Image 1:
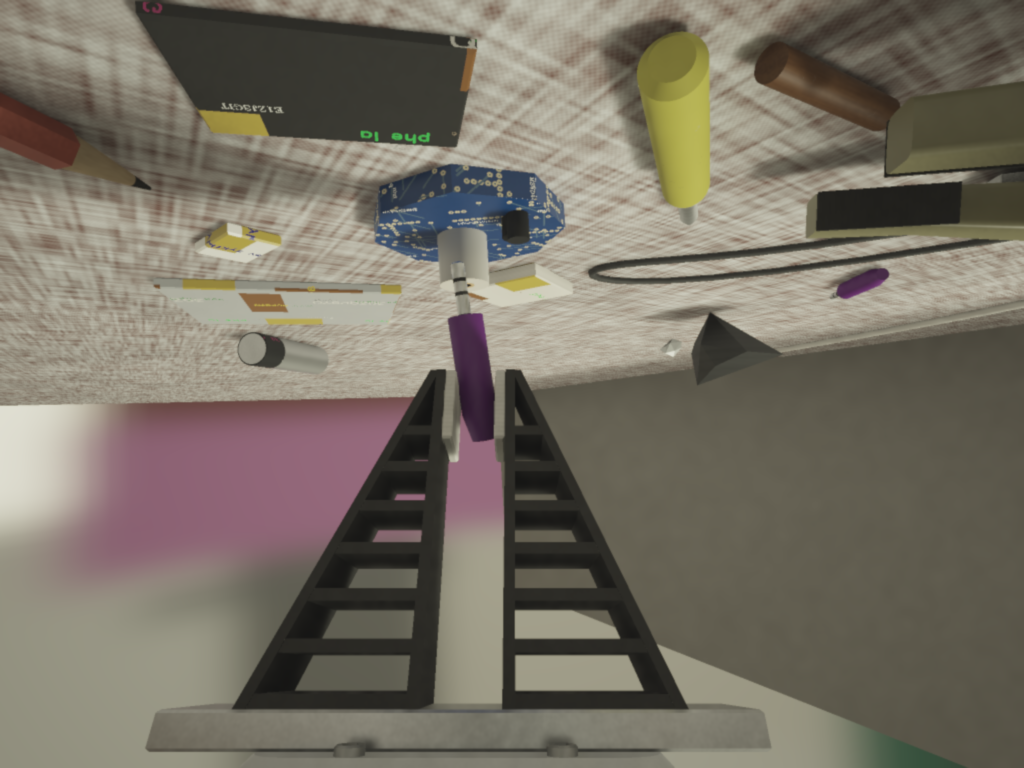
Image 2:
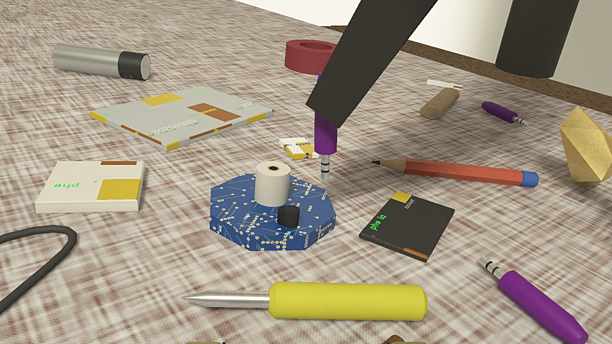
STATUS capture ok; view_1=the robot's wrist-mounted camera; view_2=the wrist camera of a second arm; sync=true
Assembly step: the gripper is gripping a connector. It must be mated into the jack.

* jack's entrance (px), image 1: [464, 285]
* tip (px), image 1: [456, 262]
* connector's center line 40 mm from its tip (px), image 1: [480, 415]
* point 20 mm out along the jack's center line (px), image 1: [468, 350]
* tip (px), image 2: [325, 179]
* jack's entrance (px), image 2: [273, 168]
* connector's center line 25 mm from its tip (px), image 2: [325, 125]
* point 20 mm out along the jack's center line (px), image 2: [277, 125]
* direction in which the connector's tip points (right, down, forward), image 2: [0.01, 0.87, 0.49]
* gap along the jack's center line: 0.3 mm
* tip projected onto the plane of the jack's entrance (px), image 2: [324, 180]
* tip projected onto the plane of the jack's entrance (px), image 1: [456, 261]
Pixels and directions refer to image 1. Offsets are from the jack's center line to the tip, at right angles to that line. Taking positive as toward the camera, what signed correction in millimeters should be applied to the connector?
-23.2 mm
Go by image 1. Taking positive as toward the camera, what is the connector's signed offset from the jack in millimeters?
+23.2 mm
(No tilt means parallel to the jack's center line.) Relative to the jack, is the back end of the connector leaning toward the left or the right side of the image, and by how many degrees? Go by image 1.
Toward the right side, 5.6 degrees
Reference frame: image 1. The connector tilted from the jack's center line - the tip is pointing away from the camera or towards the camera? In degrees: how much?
towards, 4.5°
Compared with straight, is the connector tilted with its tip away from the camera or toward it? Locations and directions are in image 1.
It's tilted with its tip toward the camera.
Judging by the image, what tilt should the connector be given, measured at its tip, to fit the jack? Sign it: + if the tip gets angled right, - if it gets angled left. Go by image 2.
-6.1°
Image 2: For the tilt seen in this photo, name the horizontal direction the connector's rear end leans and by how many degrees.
Left, 6.1°
